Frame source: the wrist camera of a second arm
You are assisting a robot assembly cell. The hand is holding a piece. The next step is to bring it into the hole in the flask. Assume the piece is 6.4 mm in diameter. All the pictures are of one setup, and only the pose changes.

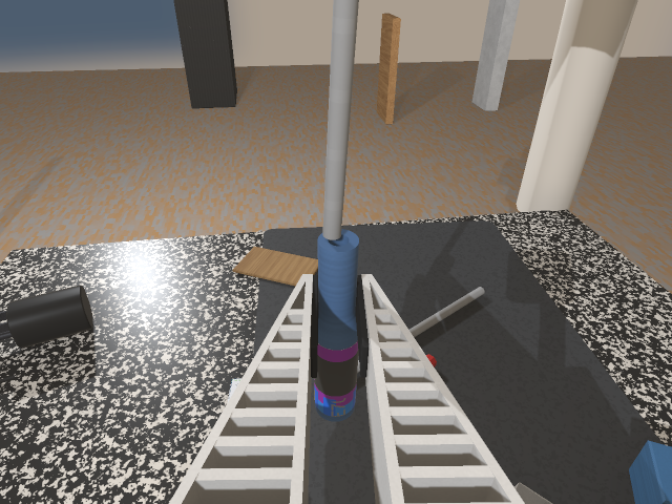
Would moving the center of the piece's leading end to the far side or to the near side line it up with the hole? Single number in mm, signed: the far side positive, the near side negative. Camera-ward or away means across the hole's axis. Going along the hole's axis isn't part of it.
-2.4
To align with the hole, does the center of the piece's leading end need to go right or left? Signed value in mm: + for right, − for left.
+2.3
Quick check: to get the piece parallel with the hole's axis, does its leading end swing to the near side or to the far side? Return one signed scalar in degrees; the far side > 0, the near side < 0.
-2
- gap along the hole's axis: 0.6 mm

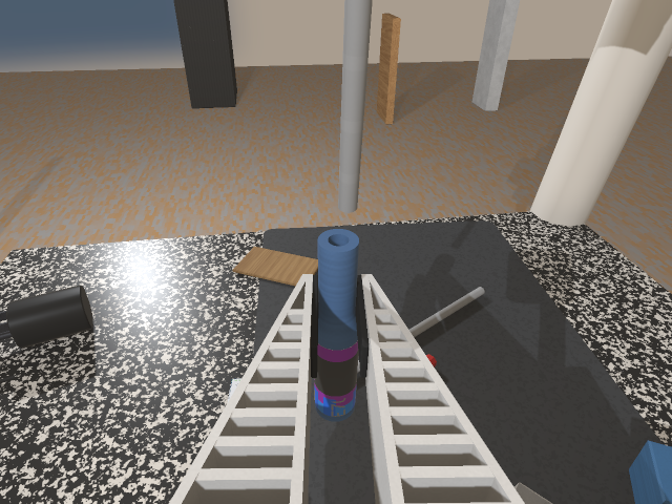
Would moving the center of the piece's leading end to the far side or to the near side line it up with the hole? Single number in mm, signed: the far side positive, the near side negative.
-2.0
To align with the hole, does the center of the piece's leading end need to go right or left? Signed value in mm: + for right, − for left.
-2.8
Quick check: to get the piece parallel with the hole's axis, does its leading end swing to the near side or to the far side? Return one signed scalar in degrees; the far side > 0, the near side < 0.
-10
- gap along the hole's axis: 12.1 mm

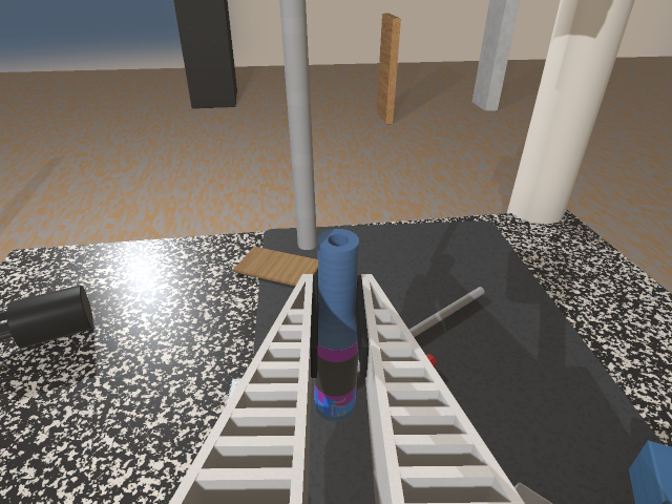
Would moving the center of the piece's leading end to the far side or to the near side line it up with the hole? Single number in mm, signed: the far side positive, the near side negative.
+4.1
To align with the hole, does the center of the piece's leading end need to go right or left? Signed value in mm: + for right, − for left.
+10.4
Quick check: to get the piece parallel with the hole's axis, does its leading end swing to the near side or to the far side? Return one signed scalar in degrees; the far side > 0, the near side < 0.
+1
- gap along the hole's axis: 1.0 mm

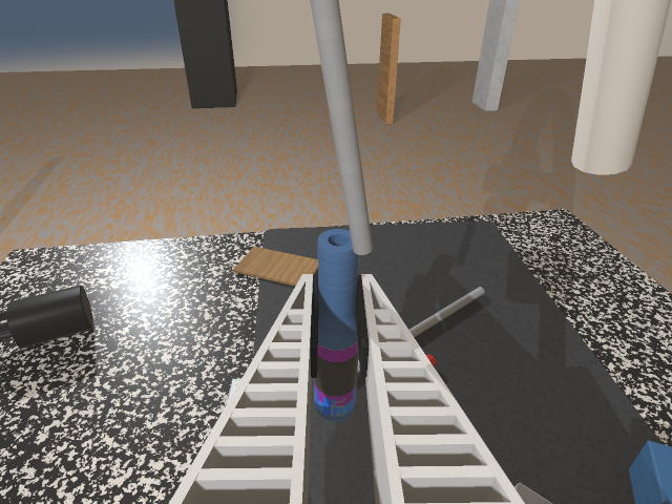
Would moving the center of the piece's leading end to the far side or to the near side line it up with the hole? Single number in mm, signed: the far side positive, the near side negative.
+8.5
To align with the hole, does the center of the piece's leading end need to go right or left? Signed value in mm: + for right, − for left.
-8.2
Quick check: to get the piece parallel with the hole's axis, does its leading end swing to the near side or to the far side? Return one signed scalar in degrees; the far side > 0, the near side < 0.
-3
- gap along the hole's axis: 2.8 mm
